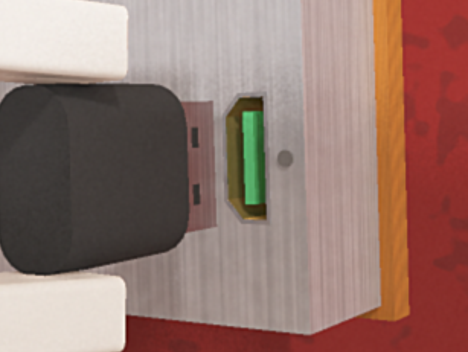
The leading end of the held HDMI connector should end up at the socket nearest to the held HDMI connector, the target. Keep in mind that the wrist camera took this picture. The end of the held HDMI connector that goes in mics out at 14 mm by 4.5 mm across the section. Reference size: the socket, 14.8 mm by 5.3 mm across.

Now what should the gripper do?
It's lined up and straight, so push it straight in.
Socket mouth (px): x=245, y=158
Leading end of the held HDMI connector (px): x=199, y=163
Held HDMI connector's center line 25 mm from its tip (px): x=56, y=178
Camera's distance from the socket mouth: 12.7 cm
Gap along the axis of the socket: 11 mm
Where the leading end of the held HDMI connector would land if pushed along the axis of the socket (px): x=245, y=158
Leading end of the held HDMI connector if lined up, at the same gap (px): x=199, y=163
